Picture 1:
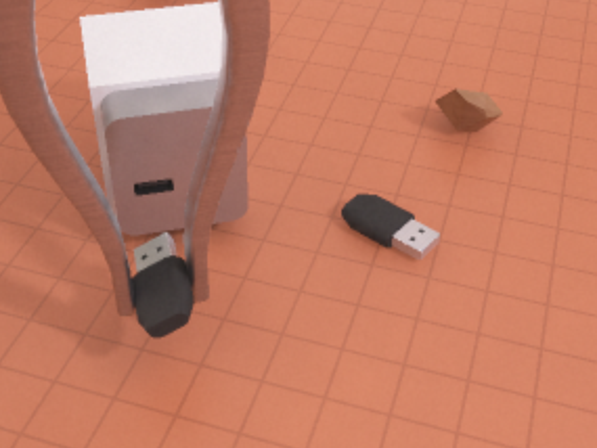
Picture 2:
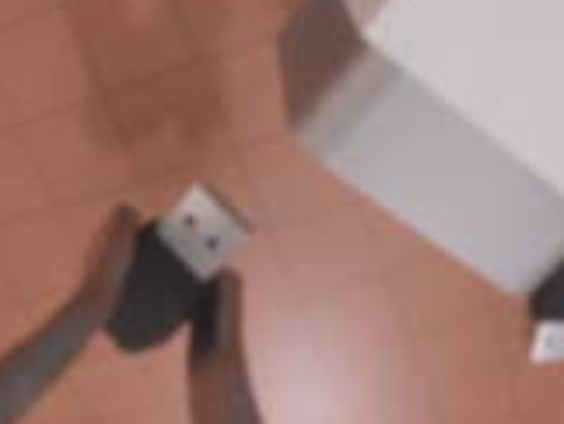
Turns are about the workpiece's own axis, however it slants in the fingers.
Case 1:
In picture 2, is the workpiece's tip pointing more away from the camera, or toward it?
Toward
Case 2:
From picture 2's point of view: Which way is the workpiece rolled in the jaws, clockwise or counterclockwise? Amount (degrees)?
Clockwise, 26°
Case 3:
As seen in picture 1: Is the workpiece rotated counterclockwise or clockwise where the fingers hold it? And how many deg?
Counterclockwise, 26°
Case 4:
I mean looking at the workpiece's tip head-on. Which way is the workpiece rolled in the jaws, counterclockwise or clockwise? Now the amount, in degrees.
Clockwise, 26°
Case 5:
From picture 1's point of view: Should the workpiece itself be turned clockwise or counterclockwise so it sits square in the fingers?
Clockwise
